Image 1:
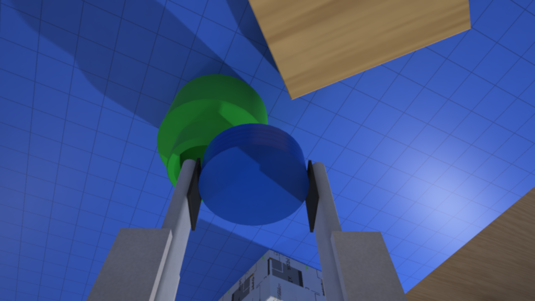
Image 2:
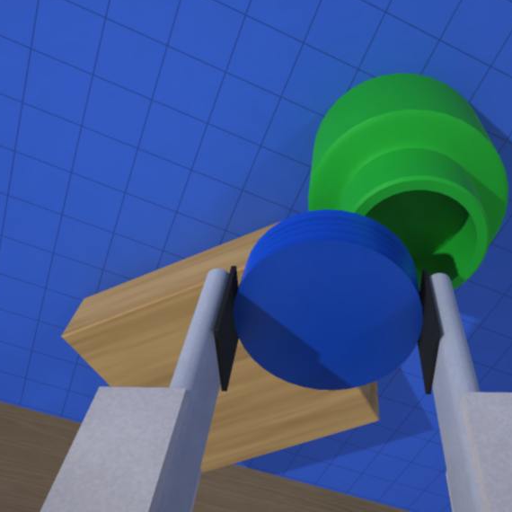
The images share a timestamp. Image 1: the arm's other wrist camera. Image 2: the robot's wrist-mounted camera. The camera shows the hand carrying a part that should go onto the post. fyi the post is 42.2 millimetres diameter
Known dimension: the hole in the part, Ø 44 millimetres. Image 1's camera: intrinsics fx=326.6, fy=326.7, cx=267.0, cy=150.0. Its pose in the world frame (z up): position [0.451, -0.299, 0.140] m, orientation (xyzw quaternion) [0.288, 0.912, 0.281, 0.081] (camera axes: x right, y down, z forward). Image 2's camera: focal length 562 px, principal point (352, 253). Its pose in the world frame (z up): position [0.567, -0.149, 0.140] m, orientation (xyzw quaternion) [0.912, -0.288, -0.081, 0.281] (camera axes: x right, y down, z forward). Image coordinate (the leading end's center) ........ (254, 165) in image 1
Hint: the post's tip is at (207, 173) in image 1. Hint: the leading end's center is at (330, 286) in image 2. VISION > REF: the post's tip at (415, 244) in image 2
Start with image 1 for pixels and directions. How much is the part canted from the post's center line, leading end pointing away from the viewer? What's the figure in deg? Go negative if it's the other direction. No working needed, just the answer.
-2

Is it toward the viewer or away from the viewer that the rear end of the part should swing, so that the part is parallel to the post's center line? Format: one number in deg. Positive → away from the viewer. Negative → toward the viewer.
-2

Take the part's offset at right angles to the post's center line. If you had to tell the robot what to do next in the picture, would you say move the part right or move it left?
I'd say move it left.

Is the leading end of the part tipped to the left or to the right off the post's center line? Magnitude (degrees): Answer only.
left, 2°

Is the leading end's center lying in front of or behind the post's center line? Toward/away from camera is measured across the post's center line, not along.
in front

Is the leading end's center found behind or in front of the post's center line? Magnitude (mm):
in front, 13.3 mm
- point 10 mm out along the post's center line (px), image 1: (205, 186)
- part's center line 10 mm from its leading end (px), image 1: (254, 179)
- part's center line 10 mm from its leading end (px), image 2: (329, 307)
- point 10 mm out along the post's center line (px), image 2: (419, 264)
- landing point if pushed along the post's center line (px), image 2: (331, 272)
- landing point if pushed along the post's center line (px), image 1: (254, 158)

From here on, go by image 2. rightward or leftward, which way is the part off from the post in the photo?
leftward

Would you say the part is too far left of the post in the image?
Yes
